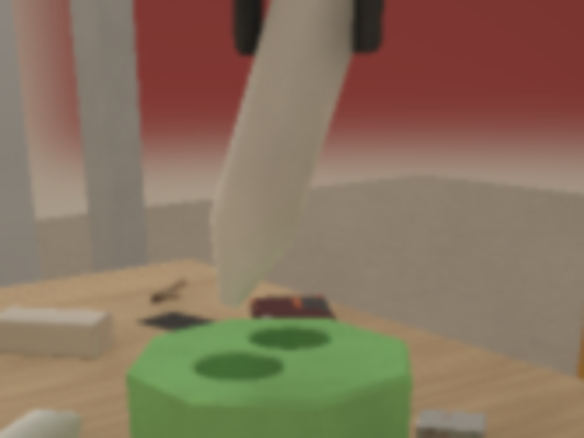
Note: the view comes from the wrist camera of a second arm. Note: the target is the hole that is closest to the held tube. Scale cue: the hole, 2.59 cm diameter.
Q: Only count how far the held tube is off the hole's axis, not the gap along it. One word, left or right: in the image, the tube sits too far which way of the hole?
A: left
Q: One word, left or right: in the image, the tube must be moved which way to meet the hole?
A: right
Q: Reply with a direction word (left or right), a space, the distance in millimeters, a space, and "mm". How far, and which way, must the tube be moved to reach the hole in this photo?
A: right 3 mm
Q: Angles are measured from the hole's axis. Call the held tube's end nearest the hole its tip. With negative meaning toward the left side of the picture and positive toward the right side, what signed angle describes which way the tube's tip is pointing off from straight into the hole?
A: -18°
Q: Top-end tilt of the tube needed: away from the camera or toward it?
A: The top end needs tilting 5° toward the camera.
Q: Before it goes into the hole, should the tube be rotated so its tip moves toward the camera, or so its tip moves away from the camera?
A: It should be rotated so its tip moves away from the camera.
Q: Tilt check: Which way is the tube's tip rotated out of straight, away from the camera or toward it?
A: The tip is rotated 5° toward the camera.
